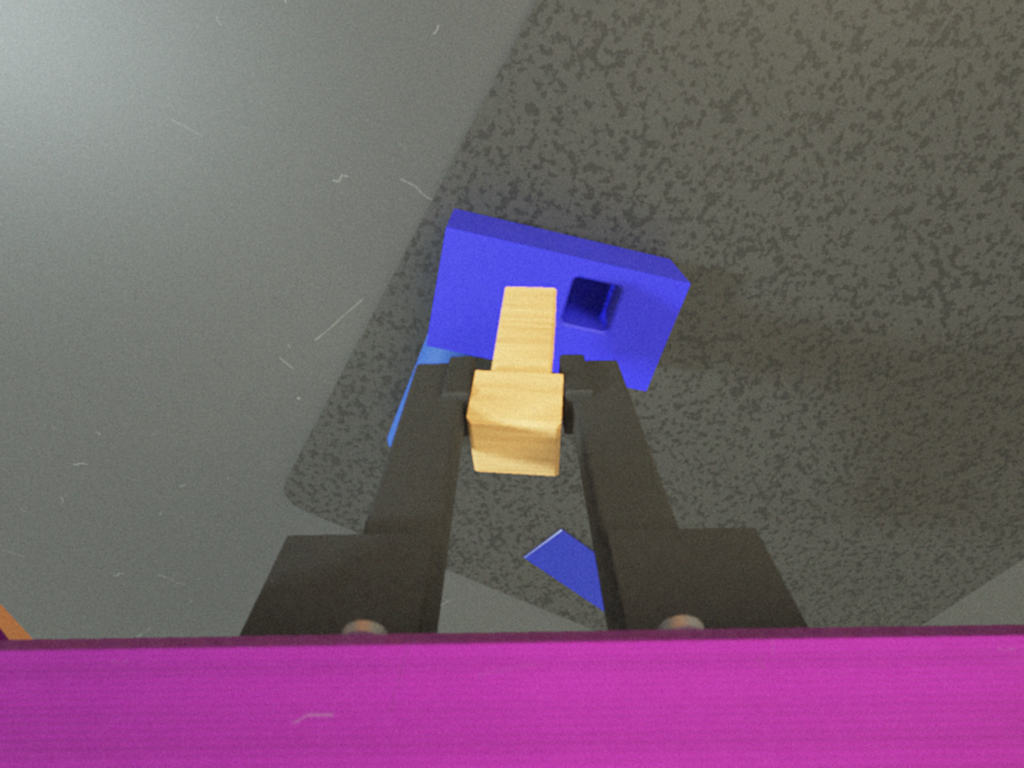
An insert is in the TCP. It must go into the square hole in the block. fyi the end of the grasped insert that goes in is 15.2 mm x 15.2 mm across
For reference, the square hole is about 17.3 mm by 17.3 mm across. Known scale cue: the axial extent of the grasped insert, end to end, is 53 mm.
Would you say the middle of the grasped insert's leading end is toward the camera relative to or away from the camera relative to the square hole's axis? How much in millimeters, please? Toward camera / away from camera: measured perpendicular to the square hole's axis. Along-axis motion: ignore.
toward, 13.1 mm
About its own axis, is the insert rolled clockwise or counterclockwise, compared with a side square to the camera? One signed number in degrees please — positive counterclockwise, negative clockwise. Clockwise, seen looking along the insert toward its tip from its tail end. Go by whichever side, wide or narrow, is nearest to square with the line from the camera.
6
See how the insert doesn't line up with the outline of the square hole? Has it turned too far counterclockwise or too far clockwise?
counterclockwise
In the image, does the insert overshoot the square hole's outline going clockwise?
No.
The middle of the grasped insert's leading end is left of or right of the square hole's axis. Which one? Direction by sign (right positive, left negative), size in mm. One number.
-19.2
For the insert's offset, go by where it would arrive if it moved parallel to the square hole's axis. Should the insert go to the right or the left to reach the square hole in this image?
The right
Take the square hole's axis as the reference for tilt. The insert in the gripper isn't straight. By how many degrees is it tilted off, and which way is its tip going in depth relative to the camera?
16°, tip toward the camera
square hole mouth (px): (591,305)
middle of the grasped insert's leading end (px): (530,307)
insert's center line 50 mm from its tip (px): (515,440)
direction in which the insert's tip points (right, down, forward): [0.10, -0.73, 0.67]
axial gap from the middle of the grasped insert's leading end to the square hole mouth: 21.5 mm
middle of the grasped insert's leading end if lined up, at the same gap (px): (600,331)
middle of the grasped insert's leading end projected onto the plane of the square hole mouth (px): (528,283)
